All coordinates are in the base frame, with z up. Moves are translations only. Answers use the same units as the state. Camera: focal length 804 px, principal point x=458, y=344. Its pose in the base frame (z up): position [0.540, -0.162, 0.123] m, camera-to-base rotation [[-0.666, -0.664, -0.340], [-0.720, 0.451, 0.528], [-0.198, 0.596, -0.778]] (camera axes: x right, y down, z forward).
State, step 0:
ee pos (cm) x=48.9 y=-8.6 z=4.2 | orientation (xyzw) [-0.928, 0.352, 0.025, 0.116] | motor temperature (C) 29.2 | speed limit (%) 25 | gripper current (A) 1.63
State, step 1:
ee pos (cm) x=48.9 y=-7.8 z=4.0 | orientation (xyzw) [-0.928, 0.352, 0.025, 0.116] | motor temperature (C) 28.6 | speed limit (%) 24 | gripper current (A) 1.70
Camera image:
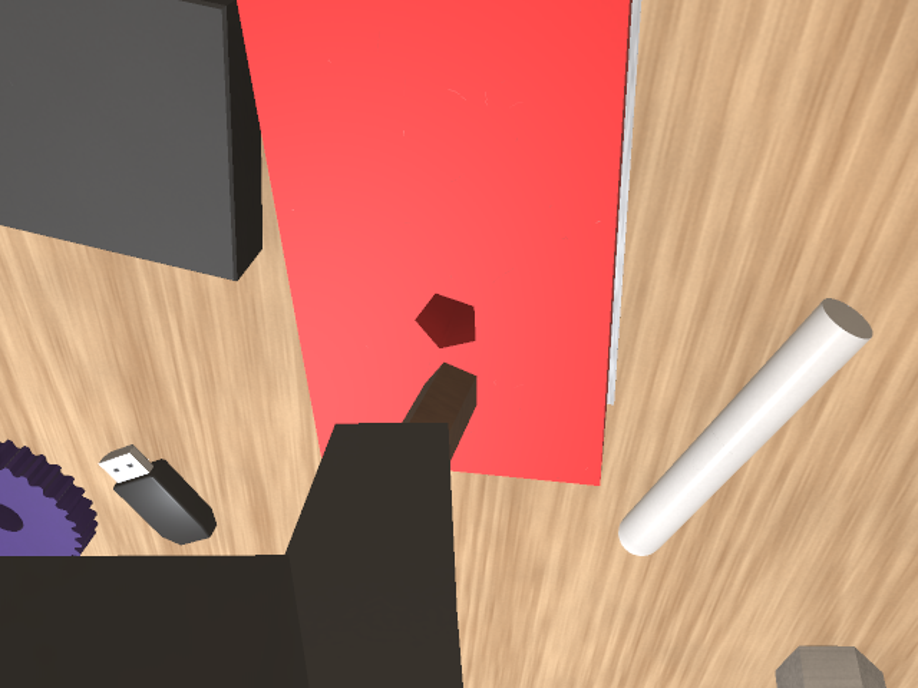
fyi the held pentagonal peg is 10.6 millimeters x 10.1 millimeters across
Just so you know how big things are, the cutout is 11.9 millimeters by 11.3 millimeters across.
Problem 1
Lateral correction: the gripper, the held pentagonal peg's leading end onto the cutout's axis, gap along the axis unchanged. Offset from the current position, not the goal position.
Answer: x=1.0 y=-0.7 z=-0.1
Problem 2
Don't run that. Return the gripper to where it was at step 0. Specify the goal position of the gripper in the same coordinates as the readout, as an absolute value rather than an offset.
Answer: x=48.9 y=-8.6 z=4.2
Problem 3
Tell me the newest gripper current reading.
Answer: 1.70 A
